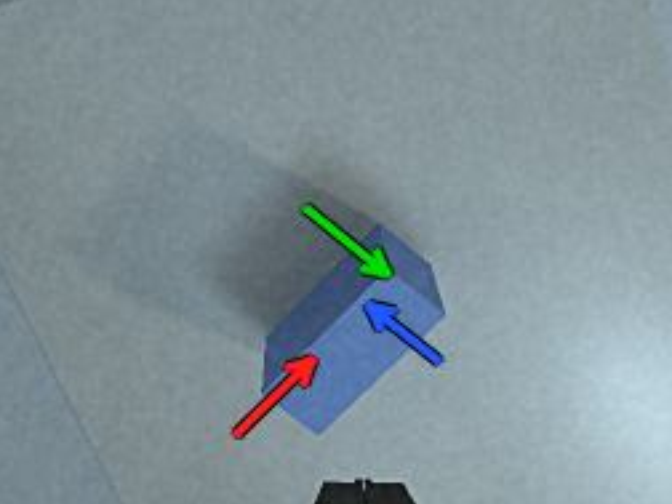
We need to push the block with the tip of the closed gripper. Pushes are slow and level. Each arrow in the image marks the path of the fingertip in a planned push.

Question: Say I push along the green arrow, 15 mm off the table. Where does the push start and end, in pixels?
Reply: From (306, 209) to (386, 273)

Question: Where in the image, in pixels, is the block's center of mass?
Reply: (349, 327)

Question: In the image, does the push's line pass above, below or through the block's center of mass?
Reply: Above it

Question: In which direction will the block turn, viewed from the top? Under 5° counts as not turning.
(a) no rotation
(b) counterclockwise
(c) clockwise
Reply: c
